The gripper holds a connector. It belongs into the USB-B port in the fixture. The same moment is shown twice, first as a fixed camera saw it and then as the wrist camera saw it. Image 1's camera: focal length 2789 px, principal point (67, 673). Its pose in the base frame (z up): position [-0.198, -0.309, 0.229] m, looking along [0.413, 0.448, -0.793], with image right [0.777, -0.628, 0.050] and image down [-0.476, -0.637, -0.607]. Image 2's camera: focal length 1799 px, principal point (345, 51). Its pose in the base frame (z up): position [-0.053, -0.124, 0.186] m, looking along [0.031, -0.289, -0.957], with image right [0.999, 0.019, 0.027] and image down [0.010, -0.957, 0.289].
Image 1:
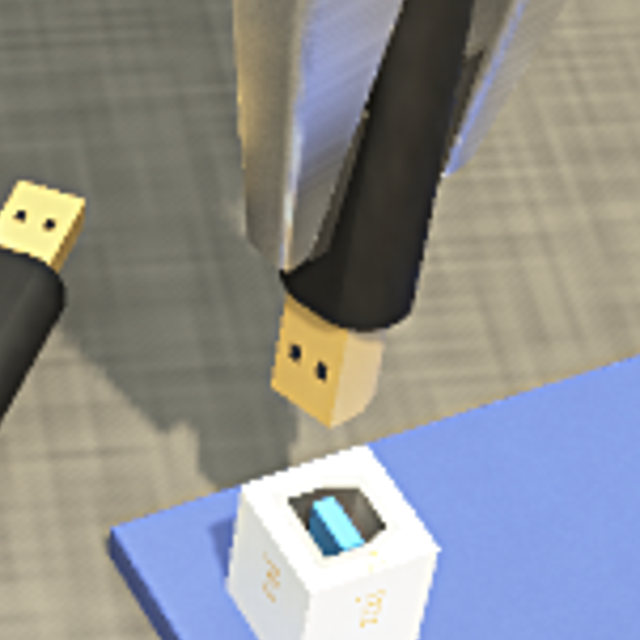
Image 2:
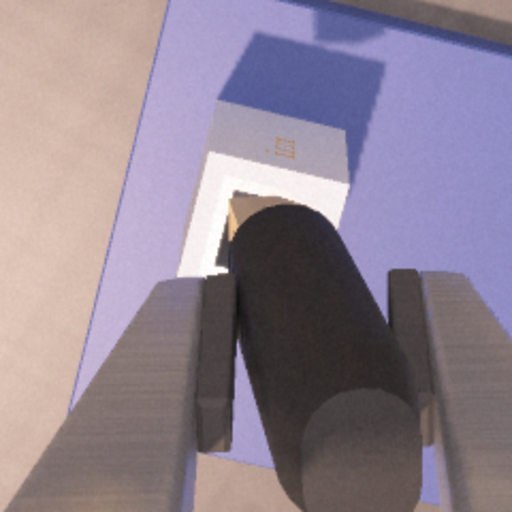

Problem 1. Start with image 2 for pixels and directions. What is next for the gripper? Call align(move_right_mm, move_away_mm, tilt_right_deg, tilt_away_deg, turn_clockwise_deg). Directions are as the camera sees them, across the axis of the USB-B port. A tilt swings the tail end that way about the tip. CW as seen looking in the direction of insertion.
align(-0.8, 5.2, -7, 6, 16)
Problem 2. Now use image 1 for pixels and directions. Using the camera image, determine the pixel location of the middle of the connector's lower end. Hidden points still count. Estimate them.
(326, 396)
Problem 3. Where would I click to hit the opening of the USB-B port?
(339, 517)
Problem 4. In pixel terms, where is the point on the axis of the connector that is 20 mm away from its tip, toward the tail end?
(358, 222)
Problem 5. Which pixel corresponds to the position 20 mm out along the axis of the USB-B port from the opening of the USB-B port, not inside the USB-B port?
(366, 378)
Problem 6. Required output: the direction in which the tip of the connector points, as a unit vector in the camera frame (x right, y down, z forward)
[-0.08, 0.73, 0.68]
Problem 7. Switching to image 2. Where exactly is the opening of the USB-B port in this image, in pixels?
(261, 236)
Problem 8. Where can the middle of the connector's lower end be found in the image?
(269, 237)
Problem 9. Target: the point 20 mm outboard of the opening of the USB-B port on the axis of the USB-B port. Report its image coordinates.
(257, 323)
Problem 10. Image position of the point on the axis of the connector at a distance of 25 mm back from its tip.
(306, 328)
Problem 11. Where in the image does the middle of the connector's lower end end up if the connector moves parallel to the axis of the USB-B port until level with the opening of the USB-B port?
(271, 187)
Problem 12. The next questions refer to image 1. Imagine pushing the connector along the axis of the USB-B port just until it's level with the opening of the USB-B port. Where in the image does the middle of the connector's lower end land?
(311, 481)
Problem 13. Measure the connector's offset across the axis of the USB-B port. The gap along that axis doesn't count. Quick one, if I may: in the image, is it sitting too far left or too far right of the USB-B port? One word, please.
left
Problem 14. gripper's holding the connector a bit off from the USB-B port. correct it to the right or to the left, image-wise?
to the right
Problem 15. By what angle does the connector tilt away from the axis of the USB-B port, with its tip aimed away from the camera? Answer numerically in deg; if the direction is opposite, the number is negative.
-10
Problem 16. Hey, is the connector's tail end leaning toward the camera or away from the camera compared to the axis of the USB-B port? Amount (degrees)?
away, 10°
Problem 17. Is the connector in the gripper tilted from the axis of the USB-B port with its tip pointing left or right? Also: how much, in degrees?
0°
